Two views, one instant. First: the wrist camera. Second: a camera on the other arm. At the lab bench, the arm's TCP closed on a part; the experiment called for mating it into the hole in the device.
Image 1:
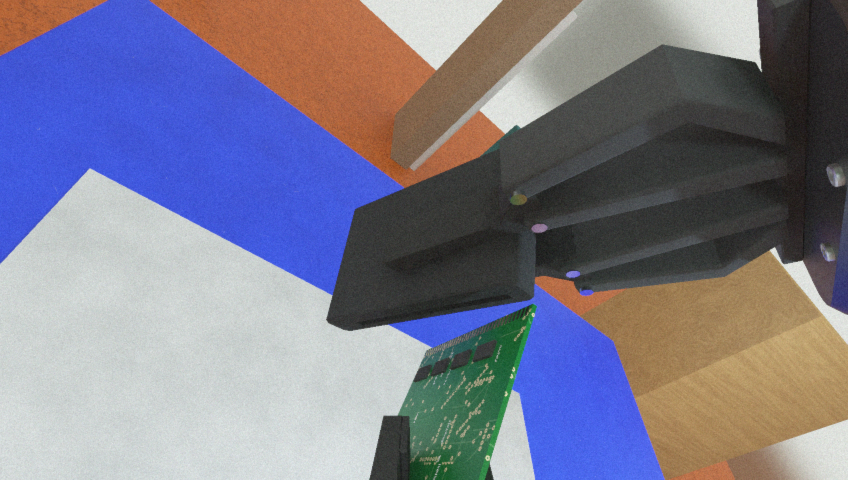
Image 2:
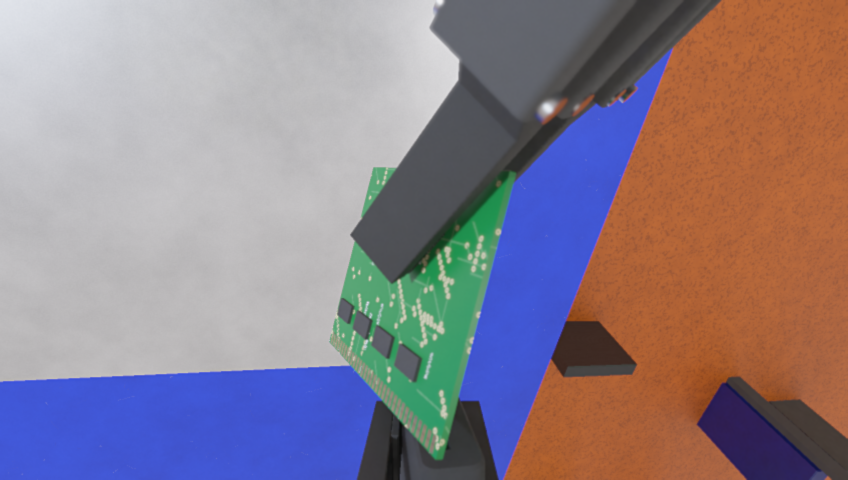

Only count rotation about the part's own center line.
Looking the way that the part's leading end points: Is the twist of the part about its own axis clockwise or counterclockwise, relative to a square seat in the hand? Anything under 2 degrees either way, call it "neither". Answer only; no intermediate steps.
Clockwise

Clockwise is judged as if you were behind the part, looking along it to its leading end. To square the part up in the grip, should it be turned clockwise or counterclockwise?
Counterclockwise

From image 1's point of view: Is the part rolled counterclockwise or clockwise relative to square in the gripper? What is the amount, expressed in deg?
Clockwise, 31 degrees

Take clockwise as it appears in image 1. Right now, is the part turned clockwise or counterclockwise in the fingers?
Clockwise
